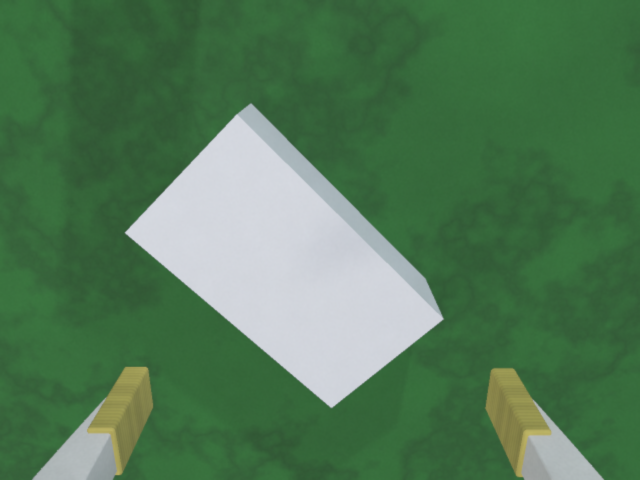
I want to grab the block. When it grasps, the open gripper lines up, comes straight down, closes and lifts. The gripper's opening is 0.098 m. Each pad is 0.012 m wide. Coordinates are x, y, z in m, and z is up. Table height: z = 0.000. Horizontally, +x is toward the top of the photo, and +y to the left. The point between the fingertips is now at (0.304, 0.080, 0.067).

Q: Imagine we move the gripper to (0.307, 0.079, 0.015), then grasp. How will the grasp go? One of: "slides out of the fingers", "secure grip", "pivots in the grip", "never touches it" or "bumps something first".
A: secure grip

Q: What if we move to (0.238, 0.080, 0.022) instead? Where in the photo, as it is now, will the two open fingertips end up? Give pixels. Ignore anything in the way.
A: (202, 452) and (436, 453)

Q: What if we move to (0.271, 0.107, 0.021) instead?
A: (128, 383) and (375, 384)

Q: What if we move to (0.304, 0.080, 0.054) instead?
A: (163, 362) and (475, 363)
